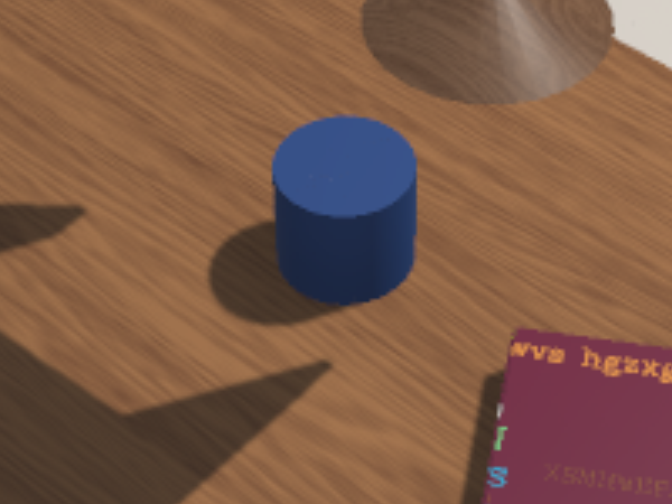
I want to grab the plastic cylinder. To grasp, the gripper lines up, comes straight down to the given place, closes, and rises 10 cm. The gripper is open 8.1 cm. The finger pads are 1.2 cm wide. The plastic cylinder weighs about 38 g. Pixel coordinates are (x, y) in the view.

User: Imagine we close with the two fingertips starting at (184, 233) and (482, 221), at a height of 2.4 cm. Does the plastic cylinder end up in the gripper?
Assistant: Yes
